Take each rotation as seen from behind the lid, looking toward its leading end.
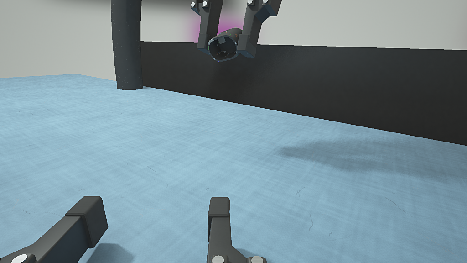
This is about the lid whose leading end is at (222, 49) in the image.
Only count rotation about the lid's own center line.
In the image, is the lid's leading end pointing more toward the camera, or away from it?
toward
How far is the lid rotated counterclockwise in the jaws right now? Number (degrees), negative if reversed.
-15.3
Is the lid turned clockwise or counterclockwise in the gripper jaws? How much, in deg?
15.3° clockwise
